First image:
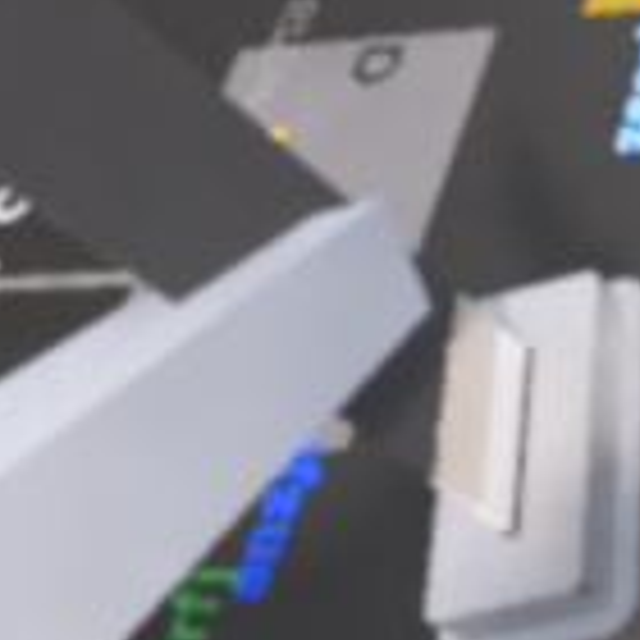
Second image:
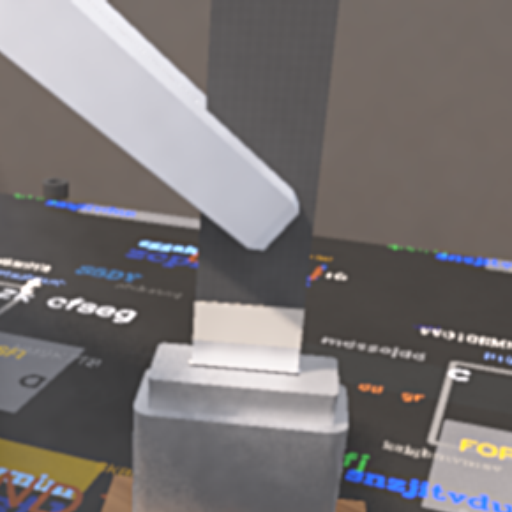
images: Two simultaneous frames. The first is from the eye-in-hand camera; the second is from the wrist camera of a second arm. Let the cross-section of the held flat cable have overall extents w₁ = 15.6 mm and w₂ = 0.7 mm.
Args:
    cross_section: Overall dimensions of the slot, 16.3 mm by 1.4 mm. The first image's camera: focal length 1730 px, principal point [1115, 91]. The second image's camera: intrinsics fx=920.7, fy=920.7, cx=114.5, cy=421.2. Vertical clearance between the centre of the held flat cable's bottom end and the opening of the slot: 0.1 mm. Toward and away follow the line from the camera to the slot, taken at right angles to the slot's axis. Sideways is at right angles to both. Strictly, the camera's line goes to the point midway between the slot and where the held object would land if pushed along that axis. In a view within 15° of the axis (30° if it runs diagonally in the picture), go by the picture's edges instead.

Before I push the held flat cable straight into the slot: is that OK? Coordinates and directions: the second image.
Yes. It's lined up and straight, so push it straight in.
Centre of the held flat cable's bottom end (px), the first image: [514, 436]
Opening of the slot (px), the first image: [515, 437]
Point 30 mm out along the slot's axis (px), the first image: [275, 252]
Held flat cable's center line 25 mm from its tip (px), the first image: [320, 287]
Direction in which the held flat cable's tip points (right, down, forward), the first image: [0.25, 0.56, 0.79]
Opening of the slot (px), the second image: [244, 368]
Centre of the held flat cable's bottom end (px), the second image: [244, 367]
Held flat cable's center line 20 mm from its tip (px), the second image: [254, 238]
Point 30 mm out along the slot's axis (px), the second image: [260, 167]
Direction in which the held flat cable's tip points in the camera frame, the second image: [0.00, 0.87, 0.50]
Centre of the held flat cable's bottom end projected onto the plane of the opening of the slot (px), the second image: [244, 368]
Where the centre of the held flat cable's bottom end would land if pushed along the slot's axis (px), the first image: [515, 437]
